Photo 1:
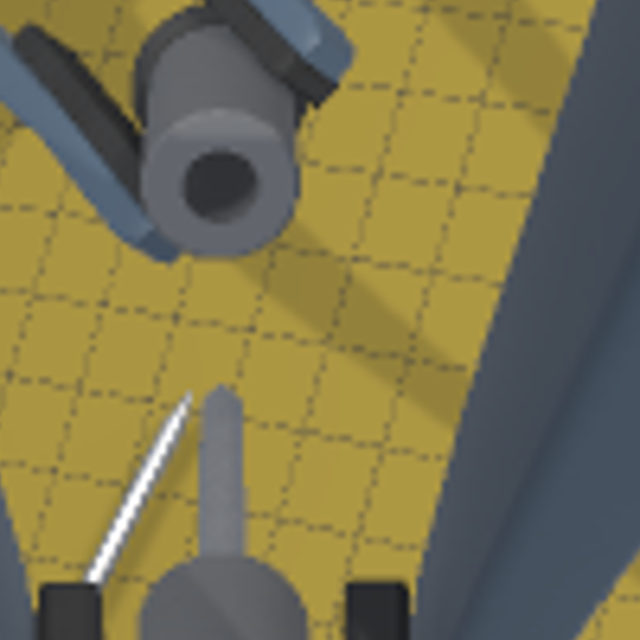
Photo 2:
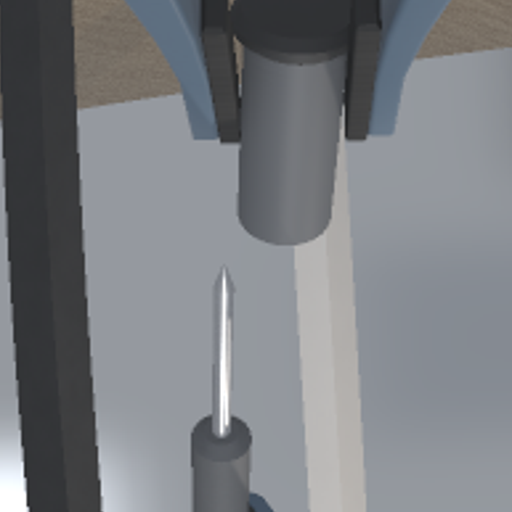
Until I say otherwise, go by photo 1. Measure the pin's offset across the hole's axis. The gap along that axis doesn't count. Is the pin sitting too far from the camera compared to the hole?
Yes
